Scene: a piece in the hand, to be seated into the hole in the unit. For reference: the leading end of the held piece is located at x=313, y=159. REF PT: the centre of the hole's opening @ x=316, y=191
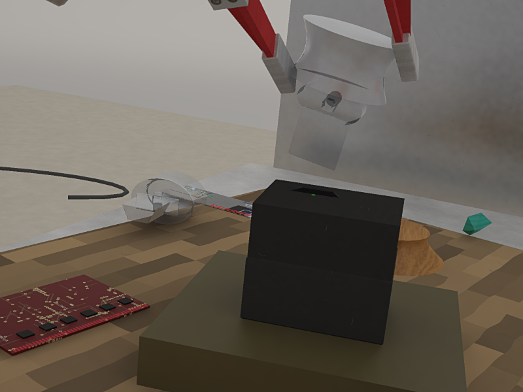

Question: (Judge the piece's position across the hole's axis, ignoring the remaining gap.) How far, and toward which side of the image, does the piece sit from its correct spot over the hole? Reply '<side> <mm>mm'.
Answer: left 3.3mm

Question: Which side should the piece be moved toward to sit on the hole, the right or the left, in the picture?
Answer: right

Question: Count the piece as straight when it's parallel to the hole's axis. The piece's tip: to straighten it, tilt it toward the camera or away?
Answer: Toward, by 10°.

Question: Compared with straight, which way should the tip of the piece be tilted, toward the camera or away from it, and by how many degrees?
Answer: Toward the camera, 10°

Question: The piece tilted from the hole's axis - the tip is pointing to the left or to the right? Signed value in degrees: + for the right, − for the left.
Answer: -10

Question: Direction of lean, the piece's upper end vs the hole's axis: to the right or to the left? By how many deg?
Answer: Right, 10 degrees

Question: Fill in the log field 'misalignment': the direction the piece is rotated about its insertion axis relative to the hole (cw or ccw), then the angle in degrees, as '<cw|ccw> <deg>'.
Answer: cw 5

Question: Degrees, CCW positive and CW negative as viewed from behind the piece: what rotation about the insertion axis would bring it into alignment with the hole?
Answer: 5°

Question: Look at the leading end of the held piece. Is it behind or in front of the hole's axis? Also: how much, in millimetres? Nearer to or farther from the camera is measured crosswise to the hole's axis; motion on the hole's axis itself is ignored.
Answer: Hard to tell from this view: probably between 12.0 mm behind and 22.0 mm behind. A closer look or another angle would help.

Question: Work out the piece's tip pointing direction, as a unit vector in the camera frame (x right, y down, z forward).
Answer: [-0.25, 0.87, 0.42]

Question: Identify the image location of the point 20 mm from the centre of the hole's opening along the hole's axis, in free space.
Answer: x=320, y=155

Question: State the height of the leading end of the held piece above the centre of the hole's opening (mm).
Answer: 14.2 mm

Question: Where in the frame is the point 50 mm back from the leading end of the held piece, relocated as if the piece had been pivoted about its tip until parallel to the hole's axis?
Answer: x=324, y=70

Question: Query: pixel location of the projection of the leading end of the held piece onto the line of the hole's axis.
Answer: x=319, y=166

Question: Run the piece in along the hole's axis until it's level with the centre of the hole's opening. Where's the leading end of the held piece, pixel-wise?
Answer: x=311, y=183

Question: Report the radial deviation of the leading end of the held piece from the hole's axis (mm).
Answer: 18.1 mm
